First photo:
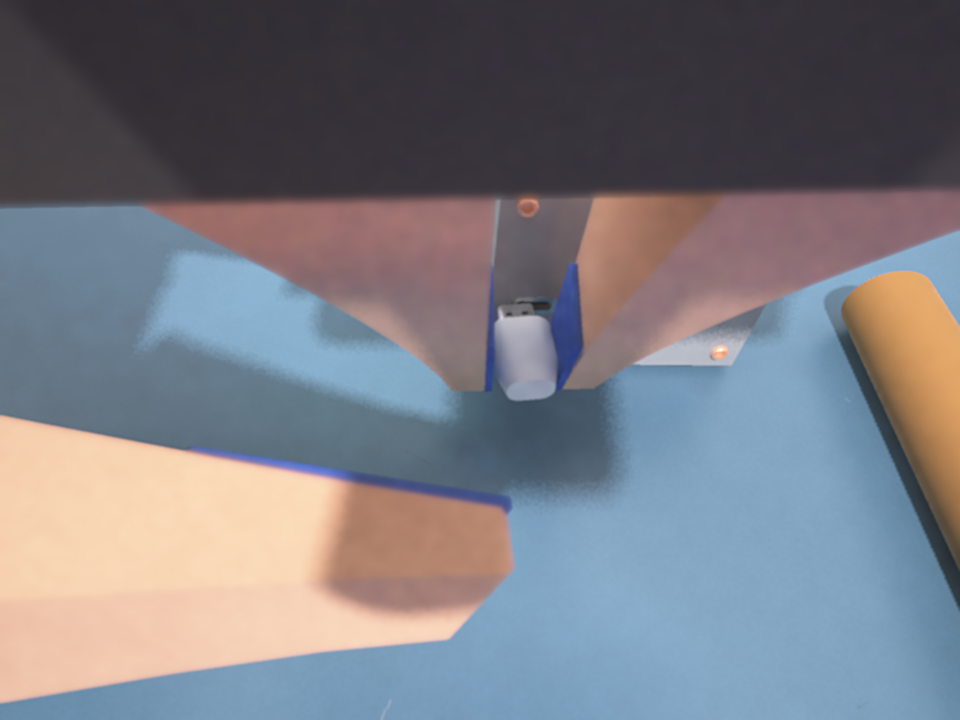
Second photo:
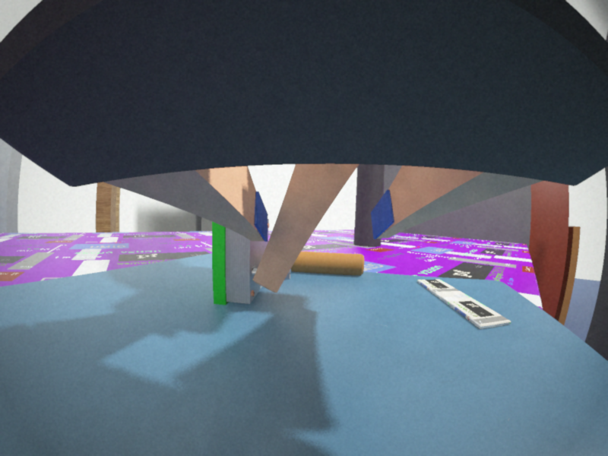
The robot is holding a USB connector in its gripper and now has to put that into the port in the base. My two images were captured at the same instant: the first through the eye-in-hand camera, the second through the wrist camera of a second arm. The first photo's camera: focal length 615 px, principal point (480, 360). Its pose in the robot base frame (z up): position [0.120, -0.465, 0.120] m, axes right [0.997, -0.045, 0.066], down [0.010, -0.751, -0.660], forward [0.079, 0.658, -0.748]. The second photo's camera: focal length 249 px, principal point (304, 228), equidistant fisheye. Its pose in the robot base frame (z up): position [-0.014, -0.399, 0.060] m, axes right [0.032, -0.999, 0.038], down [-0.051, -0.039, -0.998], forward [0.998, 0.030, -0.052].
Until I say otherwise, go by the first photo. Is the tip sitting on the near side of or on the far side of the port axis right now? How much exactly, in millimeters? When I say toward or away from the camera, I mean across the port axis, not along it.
0.7 mm to the near side

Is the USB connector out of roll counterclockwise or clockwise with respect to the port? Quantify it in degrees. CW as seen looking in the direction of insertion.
4° counterclockwise

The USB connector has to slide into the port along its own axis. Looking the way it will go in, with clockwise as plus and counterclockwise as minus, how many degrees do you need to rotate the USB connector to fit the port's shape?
+4°

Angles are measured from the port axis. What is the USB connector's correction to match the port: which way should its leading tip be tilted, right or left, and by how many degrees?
Right, 3 degrees

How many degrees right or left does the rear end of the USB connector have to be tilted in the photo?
3° left.

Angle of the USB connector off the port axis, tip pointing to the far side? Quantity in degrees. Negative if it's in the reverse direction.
-1

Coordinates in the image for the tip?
(514, 307)

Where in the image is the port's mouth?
(533, 305)

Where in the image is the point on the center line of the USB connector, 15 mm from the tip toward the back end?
(524, 356)

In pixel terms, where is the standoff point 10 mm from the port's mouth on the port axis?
(538, 337)

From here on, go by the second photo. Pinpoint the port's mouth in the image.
(253, 269)

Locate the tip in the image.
(252, 271)

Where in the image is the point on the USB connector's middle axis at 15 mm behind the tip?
(275, 272)

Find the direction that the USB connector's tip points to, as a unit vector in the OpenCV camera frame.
[-1.00, -0.04, -0.03]

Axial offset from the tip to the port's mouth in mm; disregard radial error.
0.4 mm

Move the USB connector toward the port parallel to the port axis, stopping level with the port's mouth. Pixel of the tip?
(252, 271)

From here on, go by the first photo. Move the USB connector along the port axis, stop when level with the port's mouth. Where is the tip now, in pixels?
(514, 306)
